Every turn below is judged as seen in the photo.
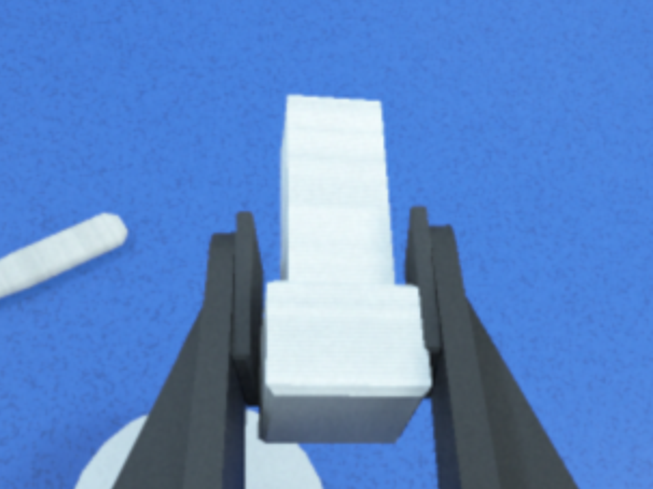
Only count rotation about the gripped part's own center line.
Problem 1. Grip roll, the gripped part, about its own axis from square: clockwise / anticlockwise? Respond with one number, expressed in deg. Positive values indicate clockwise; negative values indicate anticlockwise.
+8
